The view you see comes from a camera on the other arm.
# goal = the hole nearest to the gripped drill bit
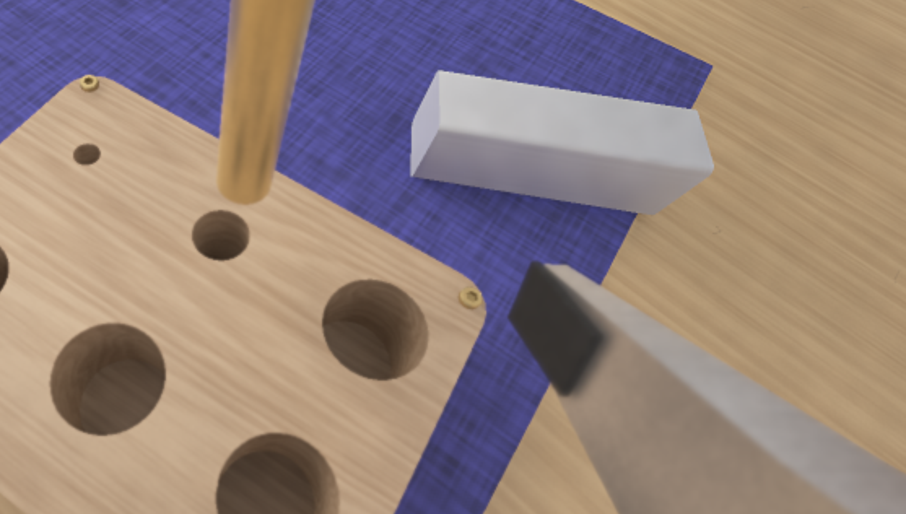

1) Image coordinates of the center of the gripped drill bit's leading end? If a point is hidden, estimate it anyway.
(243, 185)
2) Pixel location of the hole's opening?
(220, 234)
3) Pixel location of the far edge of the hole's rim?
(222, 210)
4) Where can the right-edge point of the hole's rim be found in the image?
(250, 236)
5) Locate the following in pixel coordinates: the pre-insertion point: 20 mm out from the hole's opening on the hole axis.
(222, 189)
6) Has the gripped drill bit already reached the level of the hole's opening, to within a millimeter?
no
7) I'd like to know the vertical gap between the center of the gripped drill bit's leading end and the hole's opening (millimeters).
25
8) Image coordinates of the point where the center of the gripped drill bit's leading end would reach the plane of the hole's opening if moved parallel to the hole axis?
(238, 242)
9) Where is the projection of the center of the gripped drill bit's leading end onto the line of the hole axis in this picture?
(222, 176)
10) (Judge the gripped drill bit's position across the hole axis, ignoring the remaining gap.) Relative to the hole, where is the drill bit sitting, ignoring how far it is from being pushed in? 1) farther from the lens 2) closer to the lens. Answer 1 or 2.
2
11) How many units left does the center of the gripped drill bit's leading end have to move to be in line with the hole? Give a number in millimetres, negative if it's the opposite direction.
+5
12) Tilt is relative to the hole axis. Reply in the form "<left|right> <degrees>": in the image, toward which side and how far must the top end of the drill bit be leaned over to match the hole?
left 2
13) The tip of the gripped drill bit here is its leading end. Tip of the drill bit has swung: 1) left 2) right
1
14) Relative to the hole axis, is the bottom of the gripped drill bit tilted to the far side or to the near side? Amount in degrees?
1° to the near side
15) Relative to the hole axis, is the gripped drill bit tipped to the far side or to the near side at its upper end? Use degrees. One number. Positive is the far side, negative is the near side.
+1
